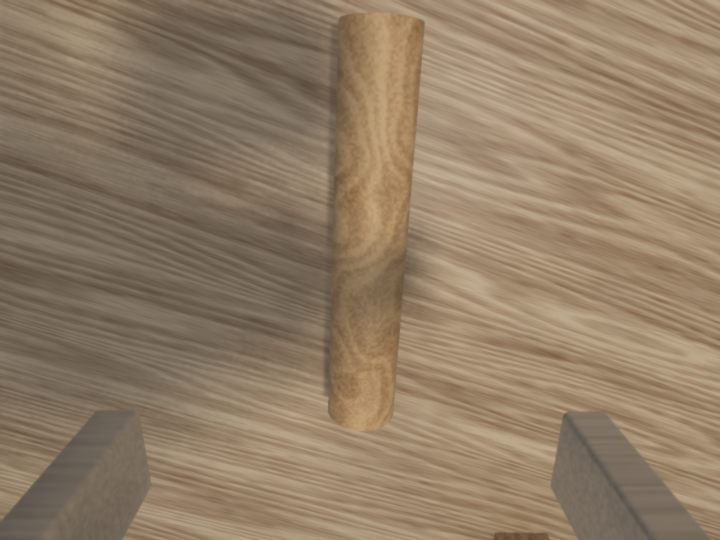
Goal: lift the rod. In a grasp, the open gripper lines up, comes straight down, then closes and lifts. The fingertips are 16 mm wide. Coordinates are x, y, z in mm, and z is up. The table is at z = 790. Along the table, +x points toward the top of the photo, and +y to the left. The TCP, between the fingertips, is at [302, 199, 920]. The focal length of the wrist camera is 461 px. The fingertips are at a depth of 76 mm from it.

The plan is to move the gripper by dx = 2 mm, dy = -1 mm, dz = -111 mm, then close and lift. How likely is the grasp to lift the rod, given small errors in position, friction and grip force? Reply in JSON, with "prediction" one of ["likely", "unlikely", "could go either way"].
{"prediction": "could go either way"}
